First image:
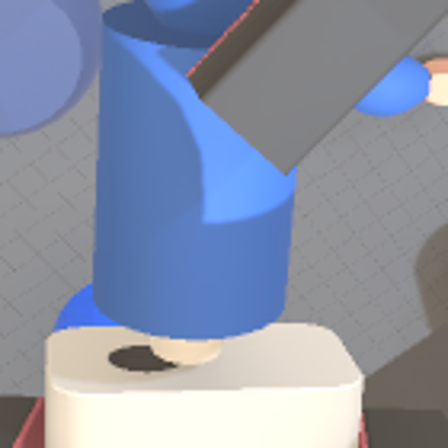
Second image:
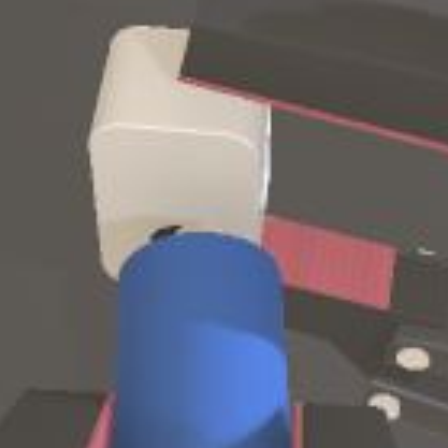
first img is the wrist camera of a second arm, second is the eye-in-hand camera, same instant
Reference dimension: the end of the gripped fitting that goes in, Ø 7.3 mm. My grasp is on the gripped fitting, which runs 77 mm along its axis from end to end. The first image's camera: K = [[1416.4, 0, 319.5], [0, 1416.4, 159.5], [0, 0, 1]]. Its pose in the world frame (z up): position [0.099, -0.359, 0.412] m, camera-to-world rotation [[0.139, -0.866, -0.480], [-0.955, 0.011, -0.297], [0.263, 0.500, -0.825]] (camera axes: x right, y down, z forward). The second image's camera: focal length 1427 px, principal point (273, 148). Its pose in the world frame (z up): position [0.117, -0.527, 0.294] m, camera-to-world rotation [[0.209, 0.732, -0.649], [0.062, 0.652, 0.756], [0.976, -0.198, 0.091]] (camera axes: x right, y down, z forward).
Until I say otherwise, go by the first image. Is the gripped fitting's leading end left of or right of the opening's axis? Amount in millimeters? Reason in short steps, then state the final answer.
Leading end at (186, 348), opening at (145, 358)
Gap along the axis ≈ 2.0 mm
Pushed straight in, it lands at (185, 366)
Its miss has a component of 40.1 px right
Scale that way ≈ 9.72 px/mm
Offset = 40.1 / 9.72 = 4.1 mm
=> 4.1 mm right

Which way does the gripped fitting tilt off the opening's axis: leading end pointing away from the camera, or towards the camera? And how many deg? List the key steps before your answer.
If it were straight, the gripped fitting would be seen about 70° from end-on
It's seen about 62° from end-on
Its back end leans 70 - 62 = 8° towards the camera, so its leading end points away from the camera
=> 8° away

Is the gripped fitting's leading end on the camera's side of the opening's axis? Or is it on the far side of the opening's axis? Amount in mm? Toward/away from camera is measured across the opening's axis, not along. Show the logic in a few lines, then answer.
The first image: leading end at (186, 348), opening at (145, 358)
The second image: leading end at (199, 241), opening at (181, 245)
Let g be the gap along the axis, d the offset away from the first image's camera, and s the offset to the right in the first image
s ≈ 4.1 mm
In the first image it looks 1.1 mm out along the axis: 0.94 g + 0.35 d - 0.01 s = 1.1
In the second image it looks 2.2 mm across the axis (right is positive): -1.0 d - 0.01 s = 2.2
Solving: g = 2.0 mm, d = -2.2 mm
=> 2.2 mm to the camera's side
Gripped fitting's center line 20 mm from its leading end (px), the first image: (197, 165)
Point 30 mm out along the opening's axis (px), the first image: (154, 73)
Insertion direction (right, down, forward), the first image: [-0.05, 0.98, 0.21]
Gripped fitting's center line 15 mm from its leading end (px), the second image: (200, 346)
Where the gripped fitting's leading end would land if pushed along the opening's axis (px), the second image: (201, 228)
